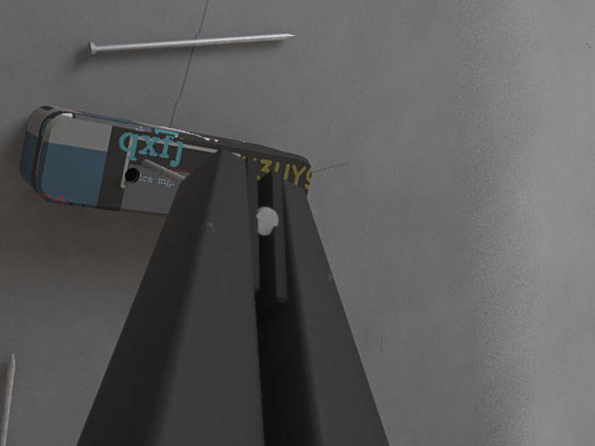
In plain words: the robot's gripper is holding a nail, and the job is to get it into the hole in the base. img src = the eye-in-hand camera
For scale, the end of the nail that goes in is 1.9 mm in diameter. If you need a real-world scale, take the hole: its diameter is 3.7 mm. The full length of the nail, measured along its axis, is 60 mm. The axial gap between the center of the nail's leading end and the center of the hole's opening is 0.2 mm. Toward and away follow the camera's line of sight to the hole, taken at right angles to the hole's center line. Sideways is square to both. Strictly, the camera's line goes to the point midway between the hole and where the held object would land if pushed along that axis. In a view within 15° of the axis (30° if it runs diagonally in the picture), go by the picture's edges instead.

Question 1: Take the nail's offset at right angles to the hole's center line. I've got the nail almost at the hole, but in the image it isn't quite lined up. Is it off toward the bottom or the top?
top
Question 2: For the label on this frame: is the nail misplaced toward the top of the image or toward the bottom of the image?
Top
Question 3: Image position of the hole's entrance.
[132, 175]
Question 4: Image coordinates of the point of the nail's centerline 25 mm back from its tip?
[182, 181]
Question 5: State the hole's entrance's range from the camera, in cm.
15.9 cm
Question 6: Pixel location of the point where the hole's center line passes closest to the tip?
[132, 175]
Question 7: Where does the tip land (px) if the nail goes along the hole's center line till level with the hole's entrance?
[141, 161]
